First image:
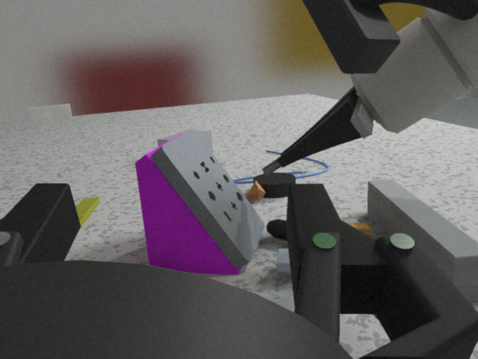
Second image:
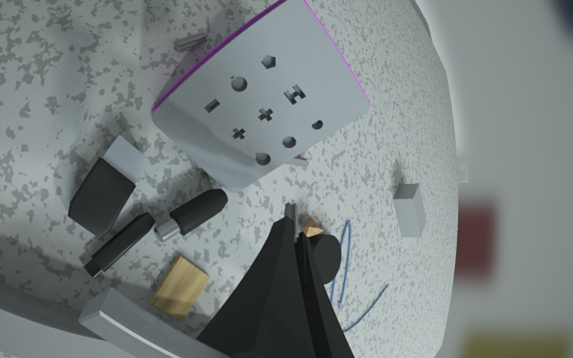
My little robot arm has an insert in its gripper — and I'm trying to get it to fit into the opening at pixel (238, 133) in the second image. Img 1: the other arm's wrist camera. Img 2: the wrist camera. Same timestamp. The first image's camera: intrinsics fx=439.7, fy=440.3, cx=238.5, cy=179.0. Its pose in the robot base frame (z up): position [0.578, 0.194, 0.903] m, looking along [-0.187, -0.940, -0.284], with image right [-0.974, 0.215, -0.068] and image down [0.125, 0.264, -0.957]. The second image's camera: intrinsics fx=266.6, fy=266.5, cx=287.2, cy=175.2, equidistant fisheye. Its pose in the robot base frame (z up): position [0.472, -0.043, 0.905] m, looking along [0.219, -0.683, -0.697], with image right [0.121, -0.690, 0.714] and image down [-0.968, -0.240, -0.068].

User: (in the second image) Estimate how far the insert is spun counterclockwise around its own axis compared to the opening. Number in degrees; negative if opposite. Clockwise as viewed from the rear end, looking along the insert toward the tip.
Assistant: 0.2

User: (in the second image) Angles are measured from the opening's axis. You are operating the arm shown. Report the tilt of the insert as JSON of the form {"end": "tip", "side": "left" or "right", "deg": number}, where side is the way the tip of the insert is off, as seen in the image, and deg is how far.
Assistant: {"end": "tip", "side": "right", "deg": 4.6}

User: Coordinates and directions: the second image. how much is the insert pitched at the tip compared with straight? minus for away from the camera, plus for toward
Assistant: -6.8°

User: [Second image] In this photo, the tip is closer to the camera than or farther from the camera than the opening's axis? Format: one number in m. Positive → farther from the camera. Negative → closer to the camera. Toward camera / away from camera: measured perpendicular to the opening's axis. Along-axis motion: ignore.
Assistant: 0.033

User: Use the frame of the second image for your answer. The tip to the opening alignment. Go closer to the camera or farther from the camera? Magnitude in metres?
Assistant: 0.033 m closer

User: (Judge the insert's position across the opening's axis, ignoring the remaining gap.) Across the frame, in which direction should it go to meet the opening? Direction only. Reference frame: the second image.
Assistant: left

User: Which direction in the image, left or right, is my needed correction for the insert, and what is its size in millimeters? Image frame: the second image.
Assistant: Left, 29 mm
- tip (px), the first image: (264, 172)
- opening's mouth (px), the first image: (234, 206)
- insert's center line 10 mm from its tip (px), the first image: (273, 166)
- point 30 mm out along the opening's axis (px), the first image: (265, 185)
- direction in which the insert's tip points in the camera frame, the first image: [-0.73, 0.49, 0.47]
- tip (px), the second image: (291, 206)
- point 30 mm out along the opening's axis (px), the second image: (232, 166)
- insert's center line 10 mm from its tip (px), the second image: (291, 218)
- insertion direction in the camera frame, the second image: [-0.06, -0.62, 0.78]
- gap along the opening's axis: 0.022 m
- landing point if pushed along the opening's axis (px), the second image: (288, 181)
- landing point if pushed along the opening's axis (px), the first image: (243, 186)

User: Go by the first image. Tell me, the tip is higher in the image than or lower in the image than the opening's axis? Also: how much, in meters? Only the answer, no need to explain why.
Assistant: 0.009 m higher

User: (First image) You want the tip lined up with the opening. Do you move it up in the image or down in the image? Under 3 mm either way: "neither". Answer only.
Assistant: down

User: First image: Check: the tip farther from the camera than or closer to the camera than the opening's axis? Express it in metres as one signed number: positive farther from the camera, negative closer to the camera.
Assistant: 0.043

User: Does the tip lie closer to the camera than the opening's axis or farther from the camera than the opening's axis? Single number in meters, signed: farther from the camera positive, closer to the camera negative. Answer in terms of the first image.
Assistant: 0.043
